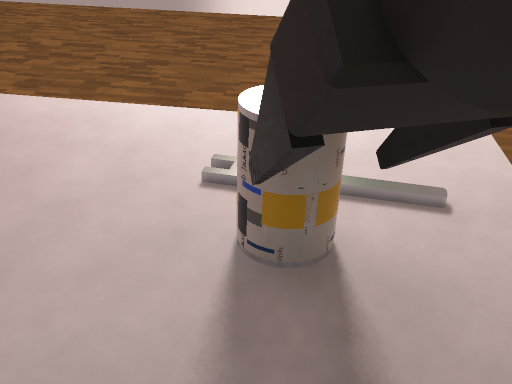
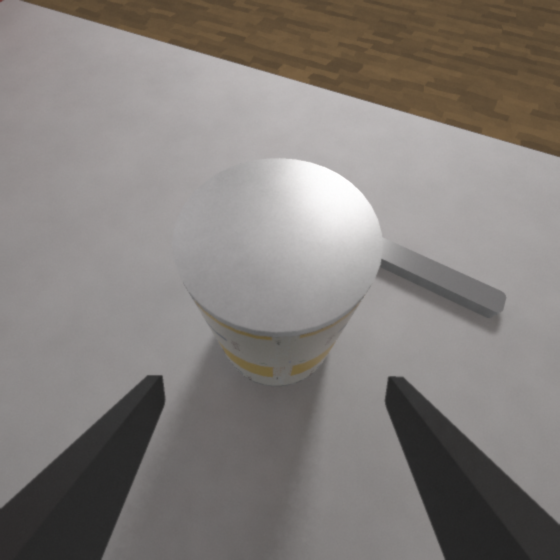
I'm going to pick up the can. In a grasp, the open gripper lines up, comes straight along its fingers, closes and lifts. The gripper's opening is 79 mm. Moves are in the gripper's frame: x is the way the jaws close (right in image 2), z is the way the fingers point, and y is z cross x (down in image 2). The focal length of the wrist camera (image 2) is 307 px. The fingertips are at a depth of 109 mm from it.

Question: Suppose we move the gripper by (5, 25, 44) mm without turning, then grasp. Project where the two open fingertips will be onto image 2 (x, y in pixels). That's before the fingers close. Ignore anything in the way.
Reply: (208, 373) and (360, 374)

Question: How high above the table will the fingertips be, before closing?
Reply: 35 mm

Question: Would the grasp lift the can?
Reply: No.
